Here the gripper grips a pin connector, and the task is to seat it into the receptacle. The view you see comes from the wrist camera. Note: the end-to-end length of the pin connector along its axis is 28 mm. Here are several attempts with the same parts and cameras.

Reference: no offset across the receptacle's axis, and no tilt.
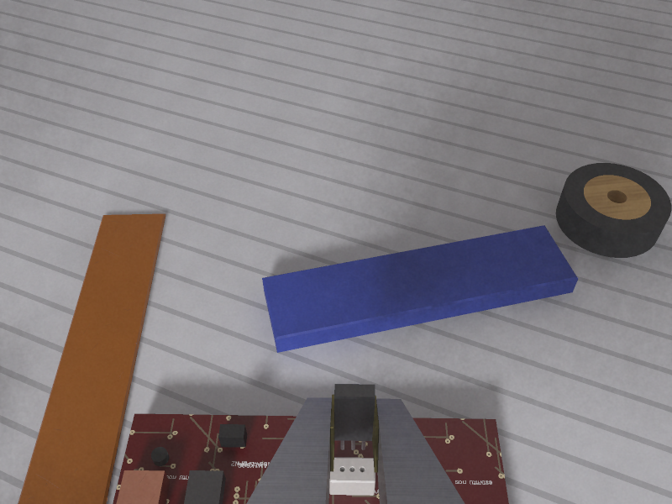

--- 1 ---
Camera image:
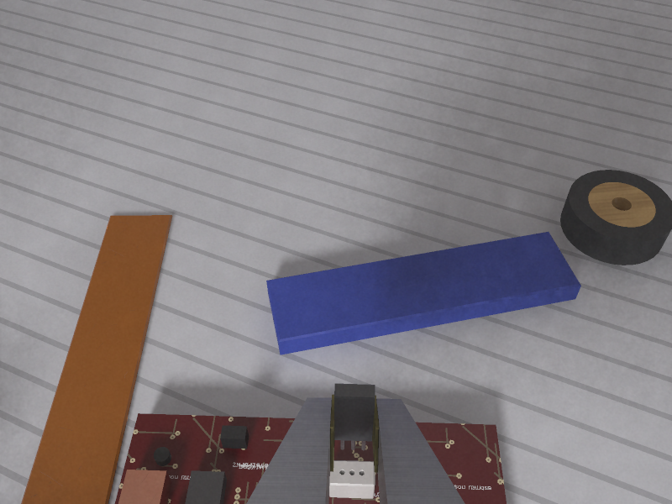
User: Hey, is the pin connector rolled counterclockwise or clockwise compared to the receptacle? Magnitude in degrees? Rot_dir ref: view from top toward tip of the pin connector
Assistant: 0°
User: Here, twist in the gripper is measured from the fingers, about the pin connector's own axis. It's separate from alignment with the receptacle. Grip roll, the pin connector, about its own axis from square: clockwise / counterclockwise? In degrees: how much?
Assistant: Clockwise, 1°
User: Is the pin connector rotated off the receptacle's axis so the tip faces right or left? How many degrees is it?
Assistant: 0°
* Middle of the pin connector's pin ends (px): x=352, y=448
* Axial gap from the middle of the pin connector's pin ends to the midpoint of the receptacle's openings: 14.1 mm

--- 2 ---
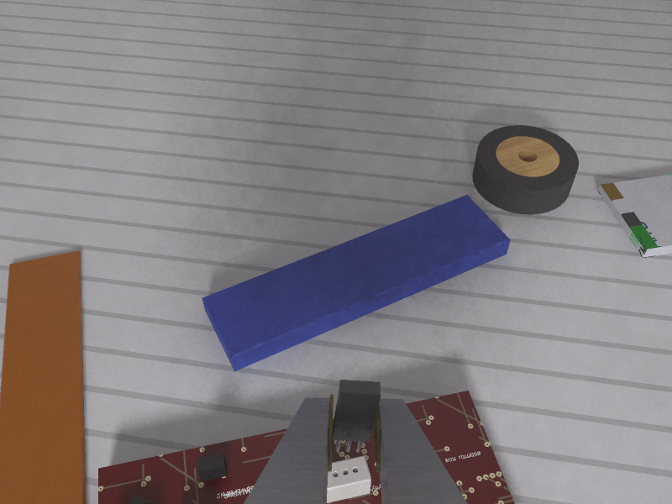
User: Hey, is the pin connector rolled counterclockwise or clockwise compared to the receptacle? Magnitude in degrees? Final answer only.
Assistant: Clockwise, 14°
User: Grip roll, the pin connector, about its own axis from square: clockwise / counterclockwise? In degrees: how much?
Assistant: 0°
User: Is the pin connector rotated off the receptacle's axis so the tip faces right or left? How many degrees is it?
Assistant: Left, 5°
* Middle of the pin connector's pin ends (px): x=347, y=450
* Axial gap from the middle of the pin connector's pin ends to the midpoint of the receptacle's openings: 8.1 mm

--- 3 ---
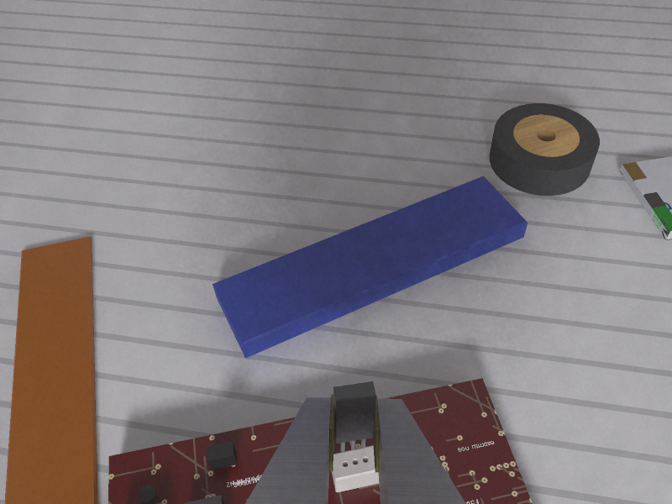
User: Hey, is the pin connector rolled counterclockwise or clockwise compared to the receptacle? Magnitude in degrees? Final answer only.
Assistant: Clockwise, 2°
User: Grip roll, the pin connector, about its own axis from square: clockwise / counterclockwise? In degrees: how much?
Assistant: Counterclockwise, 10°
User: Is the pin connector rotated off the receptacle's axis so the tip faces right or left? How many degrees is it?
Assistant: Left, 2°
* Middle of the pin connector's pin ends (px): x=352, y=448
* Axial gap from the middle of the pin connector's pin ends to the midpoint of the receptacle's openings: 3.9 mm

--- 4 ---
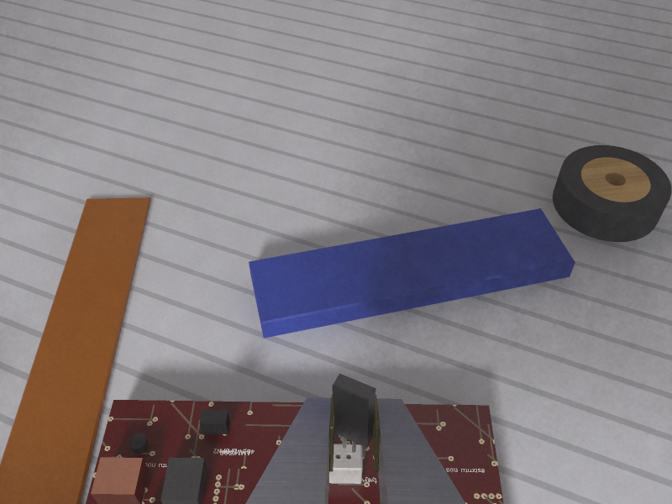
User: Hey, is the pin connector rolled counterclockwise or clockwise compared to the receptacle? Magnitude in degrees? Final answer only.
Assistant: Clockwise, 26°
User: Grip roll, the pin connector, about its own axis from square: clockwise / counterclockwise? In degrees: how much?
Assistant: Clockwise, 26°
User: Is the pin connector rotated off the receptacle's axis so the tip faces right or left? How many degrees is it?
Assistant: Right, 1°
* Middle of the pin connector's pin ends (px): x=353, y=450
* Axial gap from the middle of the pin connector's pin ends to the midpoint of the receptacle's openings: 3.2 mm

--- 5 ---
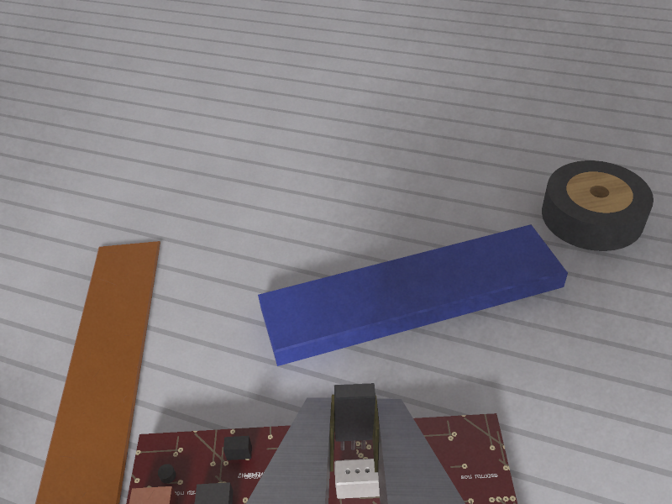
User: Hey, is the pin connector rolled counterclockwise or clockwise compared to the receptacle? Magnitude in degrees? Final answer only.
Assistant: Counterclockwise, 1°
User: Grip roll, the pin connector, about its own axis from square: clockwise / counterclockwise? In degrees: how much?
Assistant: Counterclockwise, 4°
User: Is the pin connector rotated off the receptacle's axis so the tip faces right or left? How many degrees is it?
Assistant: Left, 3°
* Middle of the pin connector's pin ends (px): x=353, y=448
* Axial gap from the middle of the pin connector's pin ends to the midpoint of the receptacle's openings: 13.7 mm

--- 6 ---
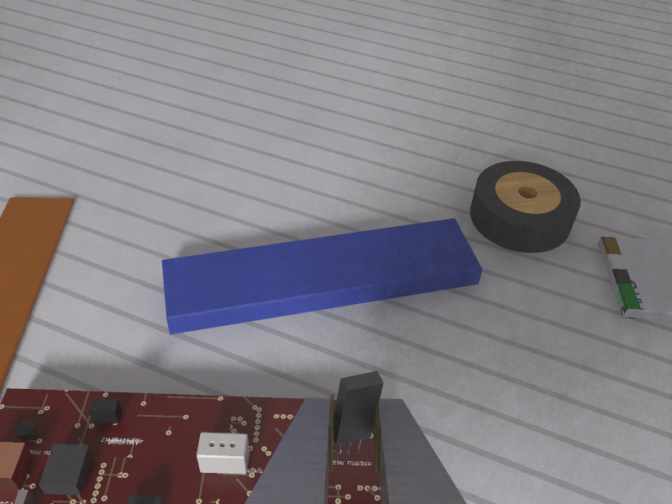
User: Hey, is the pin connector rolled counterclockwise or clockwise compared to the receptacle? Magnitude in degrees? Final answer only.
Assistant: Counterclockwise, 20°
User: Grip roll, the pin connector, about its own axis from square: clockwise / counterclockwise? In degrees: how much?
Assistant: Counterclockwise, 21°
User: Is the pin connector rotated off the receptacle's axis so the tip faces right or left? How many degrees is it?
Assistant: Left, 5°
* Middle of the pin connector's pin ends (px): x=346, y=454
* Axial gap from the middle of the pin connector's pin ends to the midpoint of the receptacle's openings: 2.8 mm

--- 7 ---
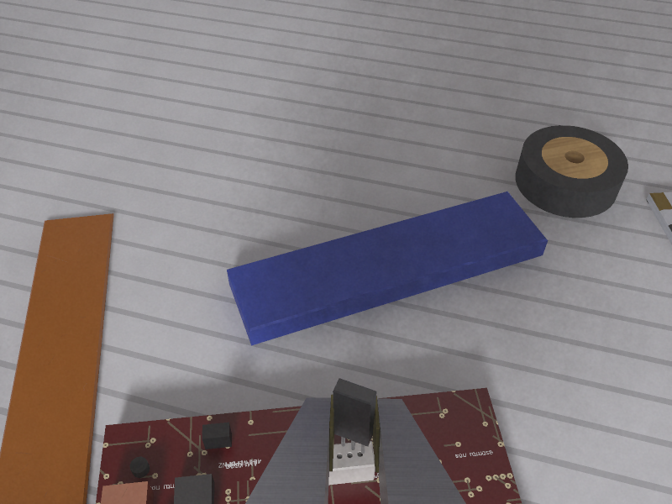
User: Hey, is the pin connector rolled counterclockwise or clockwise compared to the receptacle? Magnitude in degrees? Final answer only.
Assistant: Clockwise, 29°
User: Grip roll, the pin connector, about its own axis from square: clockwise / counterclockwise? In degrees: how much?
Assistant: Clockwise, 21°
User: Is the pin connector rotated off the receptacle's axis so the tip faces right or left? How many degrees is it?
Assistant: Right, 1°
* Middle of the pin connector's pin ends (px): x=353, y=448
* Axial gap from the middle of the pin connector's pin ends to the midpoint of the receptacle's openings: 1.0 mm
